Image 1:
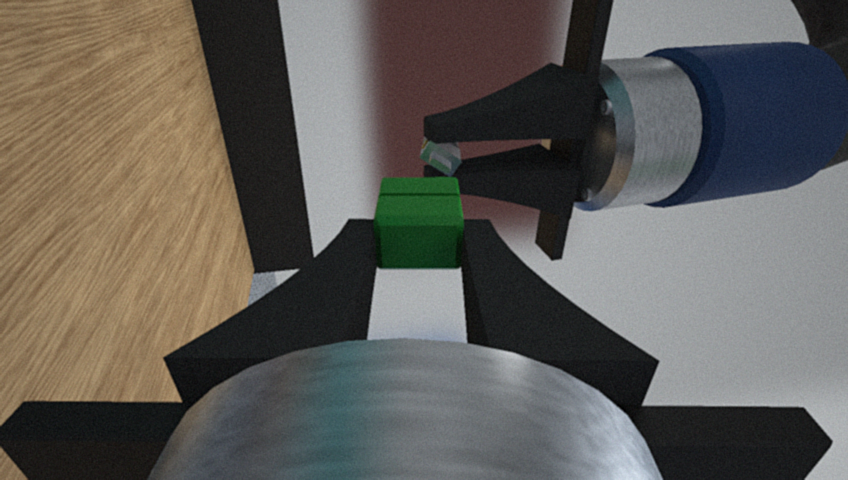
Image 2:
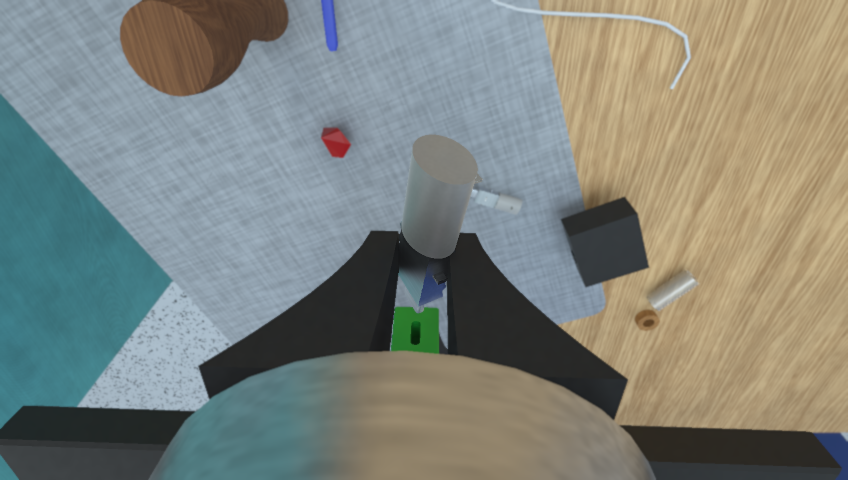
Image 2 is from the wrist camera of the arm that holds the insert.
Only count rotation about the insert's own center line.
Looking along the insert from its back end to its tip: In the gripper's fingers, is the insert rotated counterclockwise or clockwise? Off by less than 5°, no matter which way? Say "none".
counterclockwise
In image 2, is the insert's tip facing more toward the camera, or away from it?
away
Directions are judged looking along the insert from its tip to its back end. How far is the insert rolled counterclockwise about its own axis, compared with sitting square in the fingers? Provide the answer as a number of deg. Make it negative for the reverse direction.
-31
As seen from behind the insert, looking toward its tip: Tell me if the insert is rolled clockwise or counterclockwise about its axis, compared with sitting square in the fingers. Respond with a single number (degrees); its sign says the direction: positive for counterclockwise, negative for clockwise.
31
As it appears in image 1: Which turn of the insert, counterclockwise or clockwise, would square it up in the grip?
counterclockwise
